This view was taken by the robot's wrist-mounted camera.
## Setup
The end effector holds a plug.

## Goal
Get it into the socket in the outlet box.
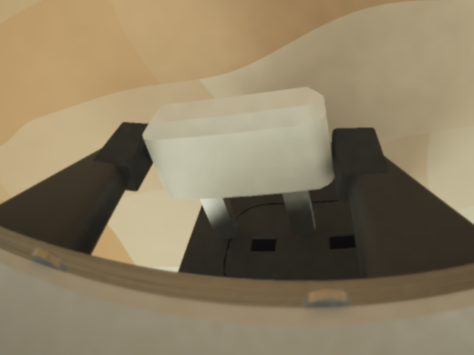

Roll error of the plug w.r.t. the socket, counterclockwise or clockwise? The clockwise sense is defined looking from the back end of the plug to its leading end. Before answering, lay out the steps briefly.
Across its leading end, its midline runs from (218, 234) to (315, 228)
Matched to the socket, that would run from (219, 233) to (315, 229)
So it's rolled about 2° counterclockwise
Final answer: counterclockwise
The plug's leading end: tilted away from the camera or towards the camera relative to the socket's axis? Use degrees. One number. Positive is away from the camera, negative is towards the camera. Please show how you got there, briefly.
If it were straight, the plug would be seen about 42° from end-on
It's seen about 44° from end-on
Its back end leans 44 - 42 = 2° away from the camera, so its leading end points towards the camera
Final answer: -2
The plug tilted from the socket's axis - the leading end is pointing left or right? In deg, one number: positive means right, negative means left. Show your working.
Leading end at (265, 232)
30 mm back along its center line: (240, 149)
If it were straight, that would be at (246, 150)
The difference has a component of 6.0 px left
At about 4.17 px/mm, that's 6.0 / 4.17 = 1.4 mm
Its back end leans asin(1.4 / 30) = 3° that way, so its leading end points right
Final answer: 3
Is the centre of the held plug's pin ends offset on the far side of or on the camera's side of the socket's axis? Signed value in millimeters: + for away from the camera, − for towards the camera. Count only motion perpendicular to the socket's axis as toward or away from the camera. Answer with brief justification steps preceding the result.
Leading end at (265, 232), socket at (302, 243)
Gap along the axis ≈ 1.7 mm
Pushed straight in, it lands at (266, 236)
Its miss has a component of 13.6 px away from the camera
Scale that way ≈ 2.59 px/mm
Offset = 13.6 / 2.59 = 5.3 mm
Final answer: 5.3
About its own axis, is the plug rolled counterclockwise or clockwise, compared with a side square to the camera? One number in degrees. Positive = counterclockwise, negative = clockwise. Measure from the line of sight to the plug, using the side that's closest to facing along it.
-17
